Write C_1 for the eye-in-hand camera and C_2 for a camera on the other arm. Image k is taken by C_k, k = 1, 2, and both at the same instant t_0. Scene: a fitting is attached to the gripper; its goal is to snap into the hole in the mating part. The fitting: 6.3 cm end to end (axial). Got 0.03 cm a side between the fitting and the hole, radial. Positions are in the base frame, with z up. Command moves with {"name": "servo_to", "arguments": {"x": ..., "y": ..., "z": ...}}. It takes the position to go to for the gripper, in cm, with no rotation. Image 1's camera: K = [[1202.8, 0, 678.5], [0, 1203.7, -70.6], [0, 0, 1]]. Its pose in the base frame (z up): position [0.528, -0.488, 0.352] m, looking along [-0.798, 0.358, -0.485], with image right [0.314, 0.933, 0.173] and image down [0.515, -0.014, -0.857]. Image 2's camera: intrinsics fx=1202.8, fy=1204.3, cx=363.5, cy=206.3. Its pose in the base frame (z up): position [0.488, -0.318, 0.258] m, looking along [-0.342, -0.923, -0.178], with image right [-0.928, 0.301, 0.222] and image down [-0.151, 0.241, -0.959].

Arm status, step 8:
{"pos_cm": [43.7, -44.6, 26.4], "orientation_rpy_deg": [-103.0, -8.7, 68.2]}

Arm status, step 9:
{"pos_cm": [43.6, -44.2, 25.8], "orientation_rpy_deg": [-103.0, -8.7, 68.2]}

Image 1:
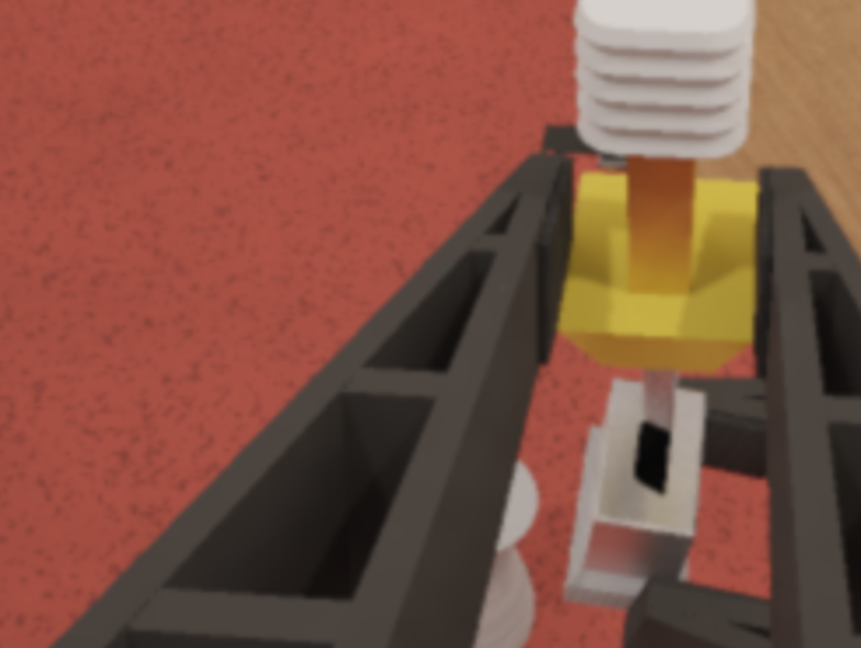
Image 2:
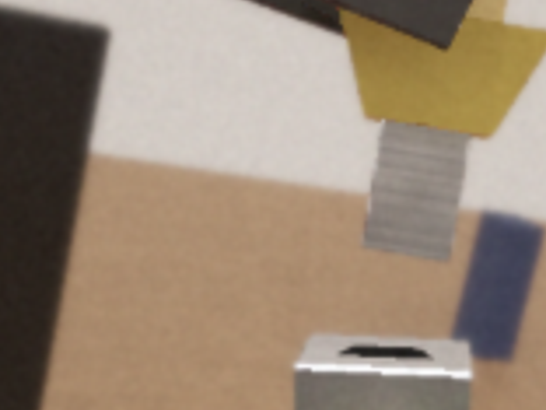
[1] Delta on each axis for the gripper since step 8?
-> [-0.1, 0.4, -0.6]

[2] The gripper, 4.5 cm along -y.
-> {"name": "servo_to", "arguments": {"x": 43.6, "y": -48.7, "z": 25.8}}
